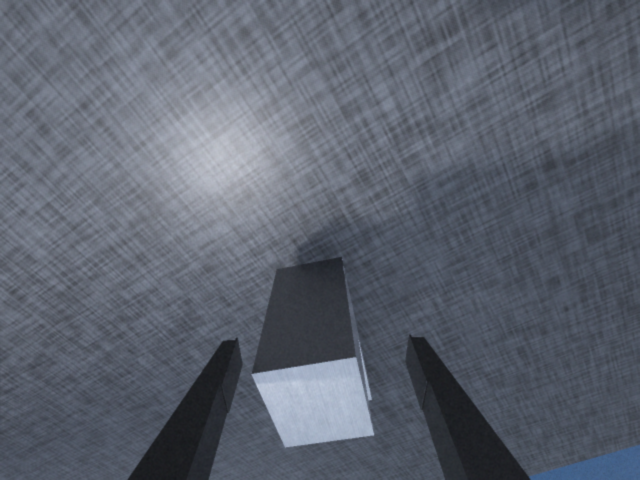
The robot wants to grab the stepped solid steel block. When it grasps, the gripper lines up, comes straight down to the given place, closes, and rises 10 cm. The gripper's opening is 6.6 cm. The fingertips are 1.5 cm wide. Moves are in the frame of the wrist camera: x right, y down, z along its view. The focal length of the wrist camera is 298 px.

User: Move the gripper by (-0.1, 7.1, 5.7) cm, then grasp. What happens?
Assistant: The fingers miss it, and close on air.
